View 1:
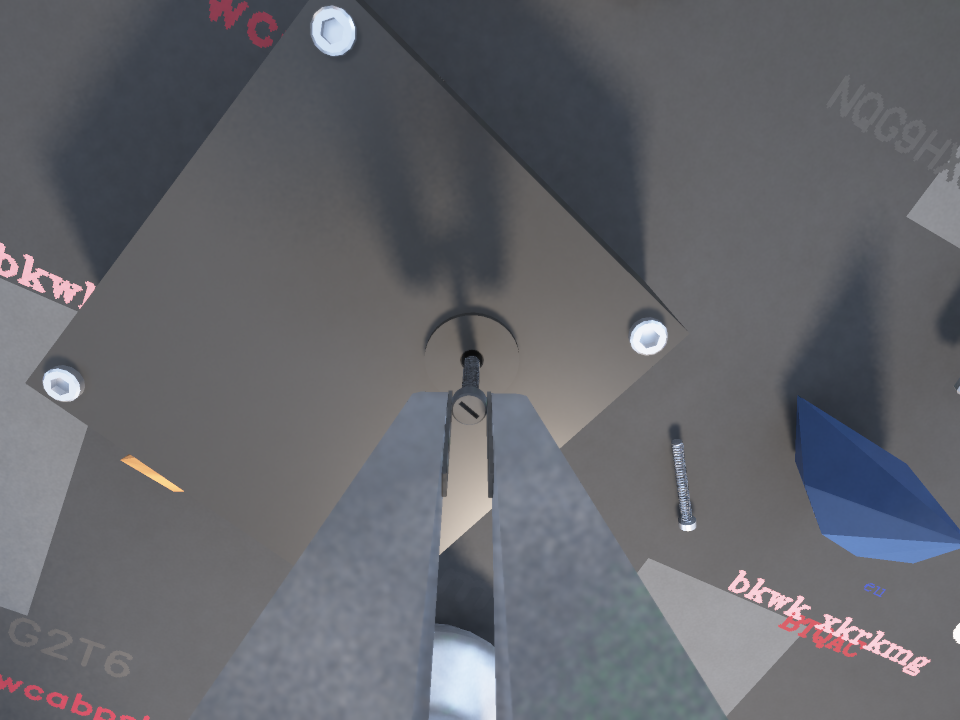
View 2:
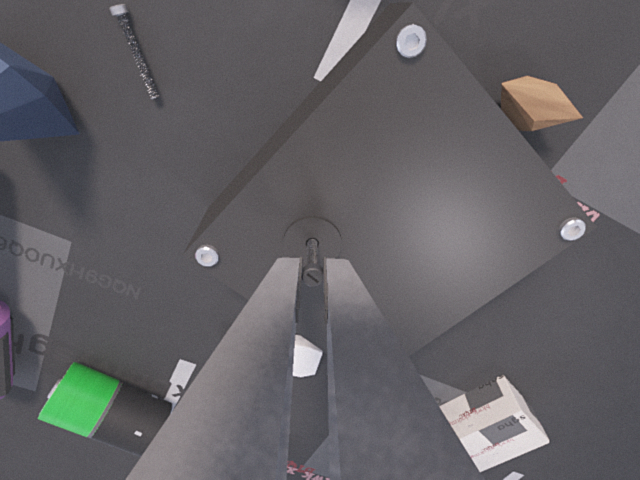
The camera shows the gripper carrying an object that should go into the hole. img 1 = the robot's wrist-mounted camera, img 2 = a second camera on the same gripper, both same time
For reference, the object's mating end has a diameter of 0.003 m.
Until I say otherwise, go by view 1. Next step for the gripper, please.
It's lined up and straight, so push it straight in.
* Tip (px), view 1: (471, 362)
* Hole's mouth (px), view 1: (471, 360)
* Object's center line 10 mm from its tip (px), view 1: (470, 387)
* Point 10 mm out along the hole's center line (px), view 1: (471, 383)
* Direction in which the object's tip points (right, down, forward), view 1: [0.01, -0.40, 0.92]
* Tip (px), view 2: (312, 243)
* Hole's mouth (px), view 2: (312, 244)
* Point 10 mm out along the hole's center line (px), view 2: (311, 262)
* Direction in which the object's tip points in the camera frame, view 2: [-0.02, -0.48, 0.88]
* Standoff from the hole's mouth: 0 mm
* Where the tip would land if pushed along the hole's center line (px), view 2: (312, 242)
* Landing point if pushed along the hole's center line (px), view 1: (471, 362)
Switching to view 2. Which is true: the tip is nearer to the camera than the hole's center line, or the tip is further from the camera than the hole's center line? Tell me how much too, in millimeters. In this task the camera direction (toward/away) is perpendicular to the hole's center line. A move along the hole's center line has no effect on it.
0 mm
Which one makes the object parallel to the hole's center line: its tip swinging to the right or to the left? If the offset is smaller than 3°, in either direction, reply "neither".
neither
